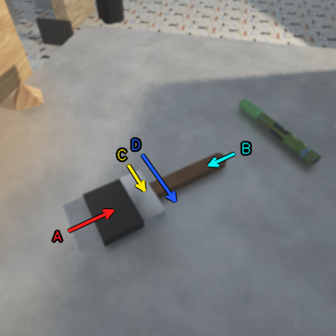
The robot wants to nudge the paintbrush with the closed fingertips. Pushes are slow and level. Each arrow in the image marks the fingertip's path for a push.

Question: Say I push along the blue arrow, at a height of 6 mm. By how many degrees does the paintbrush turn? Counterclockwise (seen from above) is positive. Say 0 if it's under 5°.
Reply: -31
